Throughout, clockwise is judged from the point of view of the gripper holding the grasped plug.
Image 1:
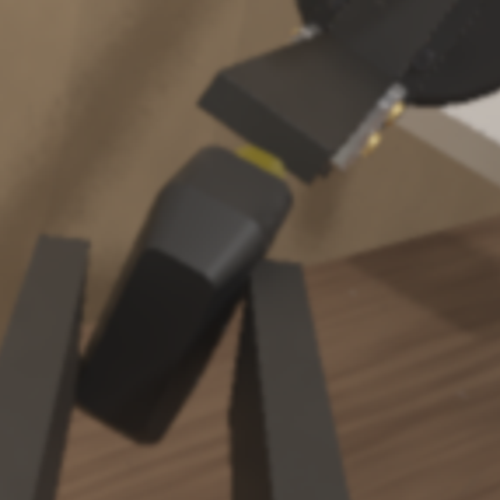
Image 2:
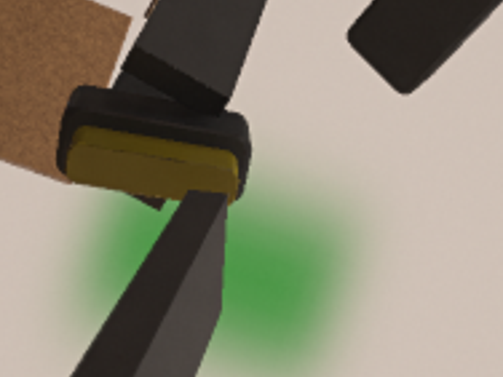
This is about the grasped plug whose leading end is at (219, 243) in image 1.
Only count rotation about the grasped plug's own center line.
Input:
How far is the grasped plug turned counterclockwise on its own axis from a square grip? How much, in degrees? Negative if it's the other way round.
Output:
-18
